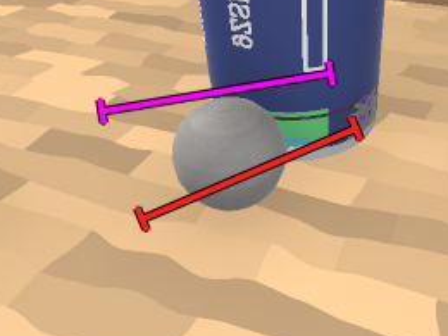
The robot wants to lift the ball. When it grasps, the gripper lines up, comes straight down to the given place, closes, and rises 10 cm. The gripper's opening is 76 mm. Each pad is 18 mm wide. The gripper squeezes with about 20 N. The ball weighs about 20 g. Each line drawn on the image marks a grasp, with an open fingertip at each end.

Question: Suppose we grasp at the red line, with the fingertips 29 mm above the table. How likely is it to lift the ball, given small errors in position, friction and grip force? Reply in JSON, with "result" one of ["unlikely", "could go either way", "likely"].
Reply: {"result": "unlikely"}
